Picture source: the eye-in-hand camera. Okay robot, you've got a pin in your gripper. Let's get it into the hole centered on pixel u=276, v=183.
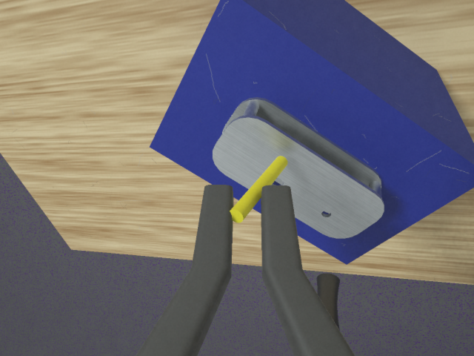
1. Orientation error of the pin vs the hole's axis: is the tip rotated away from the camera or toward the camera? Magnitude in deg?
5.4° away

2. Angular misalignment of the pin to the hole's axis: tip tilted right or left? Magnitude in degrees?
14.8° right

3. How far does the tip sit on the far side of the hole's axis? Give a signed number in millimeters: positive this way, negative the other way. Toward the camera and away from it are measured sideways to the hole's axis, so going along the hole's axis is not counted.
-15.8

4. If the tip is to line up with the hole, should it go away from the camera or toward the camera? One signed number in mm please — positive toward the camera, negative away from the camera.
-15.8
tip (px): (281, 161)
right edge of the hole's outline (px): (283, 184)
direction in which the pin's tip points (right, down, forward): [0.47, -0.48, 0.74]
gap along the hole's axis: 4.5 mm
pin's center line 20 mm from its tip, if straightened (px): (273, 194)
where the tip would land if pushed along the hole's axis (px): (283, 155)
